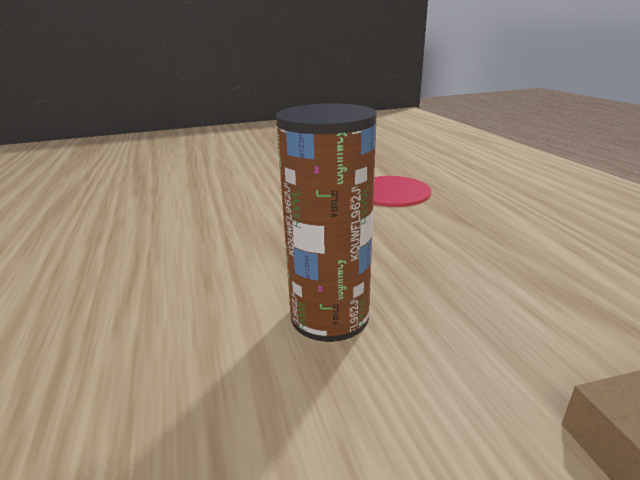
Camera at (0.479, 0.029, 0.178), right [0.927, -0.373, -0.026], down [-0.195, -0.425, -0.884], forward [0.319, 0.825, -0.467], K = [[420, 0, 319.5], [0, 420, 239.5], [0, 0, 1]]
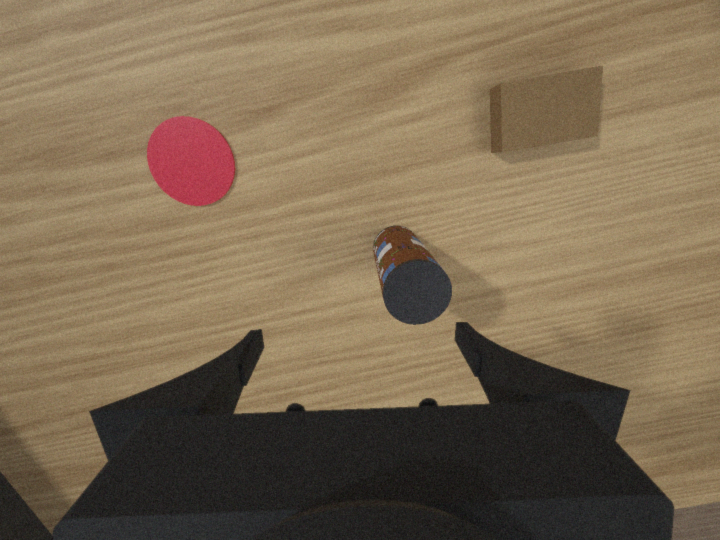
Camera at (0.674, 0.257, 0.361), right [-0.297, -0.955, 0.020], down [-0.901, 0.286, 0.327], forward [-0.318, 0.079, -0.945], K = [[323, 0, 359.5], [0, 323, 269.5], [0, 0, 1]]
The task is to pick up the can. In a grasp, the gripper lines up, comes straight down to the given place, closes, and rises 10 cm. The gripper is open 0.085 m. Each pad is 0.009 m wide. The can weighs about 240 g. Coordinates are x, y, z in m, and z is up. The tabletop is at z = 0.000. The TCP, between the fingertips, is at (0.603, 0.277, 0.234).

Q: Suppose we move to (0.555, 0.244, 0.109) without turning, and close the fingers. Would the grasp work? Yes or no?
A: Yes

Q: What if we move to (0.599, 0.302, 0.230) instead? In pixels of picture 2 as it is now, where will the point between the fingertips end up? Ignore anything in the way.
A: (311, 351)

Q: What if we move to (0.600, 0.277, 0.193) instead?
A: (359, 301)
